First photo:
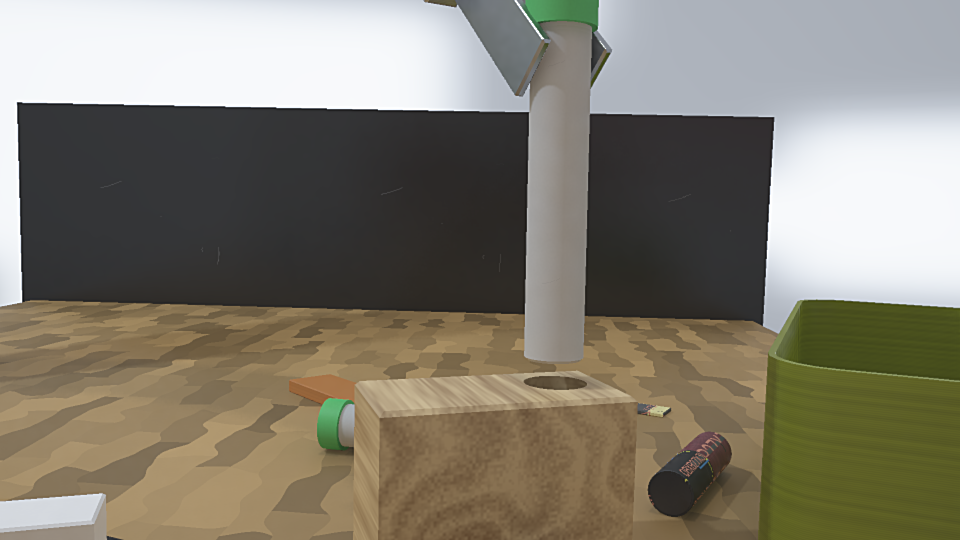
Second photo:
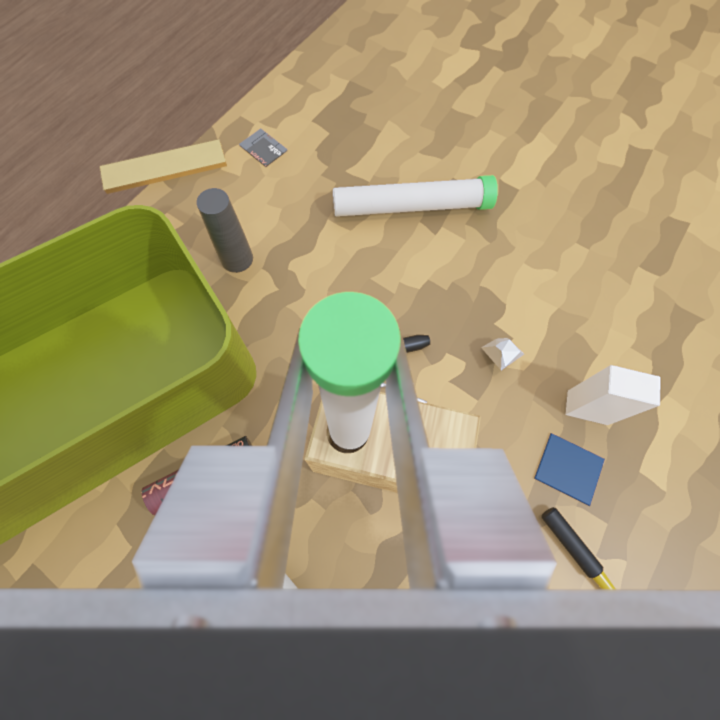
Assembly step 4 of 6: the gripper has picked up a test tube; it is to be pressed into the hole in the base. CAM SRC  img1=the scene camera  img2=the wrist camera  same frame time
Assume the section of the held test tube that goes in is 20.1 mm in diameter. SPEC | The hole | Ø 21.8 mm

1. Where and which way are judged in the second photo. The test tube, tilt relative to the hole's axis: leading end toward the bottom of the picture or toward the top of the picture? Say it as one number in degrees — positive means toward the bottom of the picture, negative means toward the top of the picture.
-1
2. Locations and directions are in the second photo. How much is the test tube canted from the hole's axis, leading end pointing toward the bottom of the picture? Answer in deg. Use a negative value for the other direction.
-1
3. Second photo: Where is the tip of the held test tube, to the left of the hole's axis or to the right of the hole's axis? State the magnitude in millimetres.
right, 1.1 mm
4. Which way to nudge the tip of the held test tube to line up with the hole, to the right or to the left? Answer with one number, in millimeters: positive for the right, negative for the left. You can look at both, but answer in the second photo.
-1.1
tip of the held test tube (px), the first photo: (553, 359)
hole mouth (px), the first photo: (555, 382)
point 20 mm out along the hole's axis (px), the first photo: (557, 324)
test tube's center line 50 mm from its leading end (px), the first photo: (557, 211)
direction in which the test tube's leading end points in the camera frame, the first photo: [-0.02, 1.00, 0.07]
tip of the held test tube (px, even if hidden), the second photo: (349, 428)
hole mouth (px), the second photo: (347, 432)
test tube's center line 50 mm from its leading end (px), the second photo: (349, 405)
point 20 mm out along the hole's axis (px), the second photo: (347, 423)
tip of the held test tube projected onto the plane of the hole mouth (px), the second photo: (349, 431)
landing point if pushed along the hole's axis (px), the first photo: (552, 382)
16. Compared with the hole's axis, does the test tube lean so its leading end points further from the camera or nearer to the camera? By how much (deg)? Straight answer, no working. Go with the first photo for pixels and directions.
nearer, 1°
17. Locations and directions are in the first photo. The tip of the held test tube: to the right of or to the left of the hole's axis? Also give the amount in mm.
left, 0.8 mm
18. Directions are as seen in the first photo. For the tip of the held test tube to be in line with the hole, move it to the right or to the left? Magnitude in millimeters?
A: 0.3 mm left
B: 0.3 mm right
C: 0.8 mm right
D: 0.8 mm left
C
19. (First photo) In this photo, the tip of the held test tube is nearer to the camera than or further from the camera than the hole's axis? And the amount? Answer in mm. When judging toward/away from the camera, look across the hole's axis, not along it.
nearer, 0.7 mm
